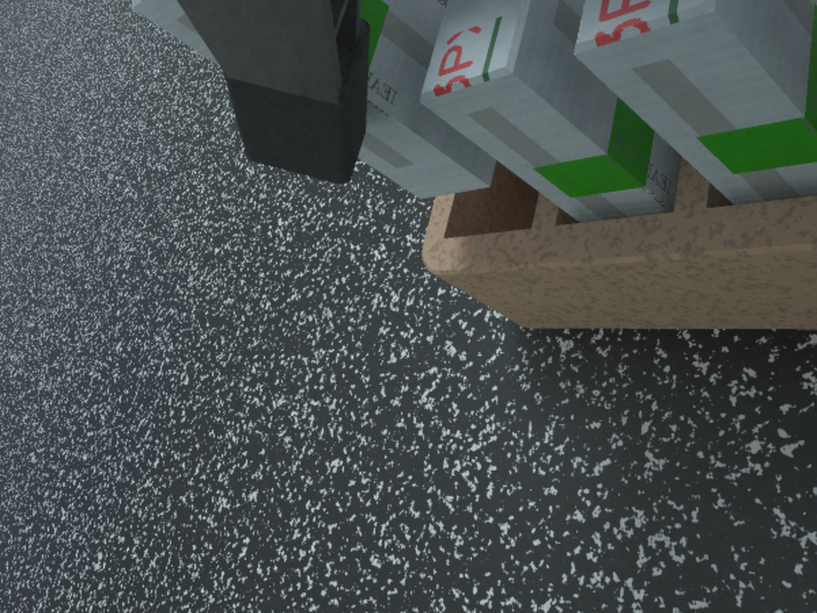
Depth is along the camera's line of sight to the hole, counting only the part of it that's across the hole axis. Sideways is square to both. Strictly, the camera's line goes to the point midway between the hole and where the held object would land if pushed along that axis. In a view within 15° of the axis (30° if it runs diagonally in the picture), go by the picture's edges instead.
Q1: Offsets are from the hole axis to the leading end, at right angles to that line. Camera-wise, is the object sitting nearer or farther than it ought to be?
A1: farther

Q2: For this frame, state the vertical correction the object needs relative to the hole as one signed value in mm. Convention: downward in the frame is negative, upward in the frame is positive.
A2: -1 mm

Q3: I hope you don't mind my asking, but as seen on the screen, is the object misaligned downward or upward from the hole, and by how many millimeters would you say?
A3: Upward, 1 mm
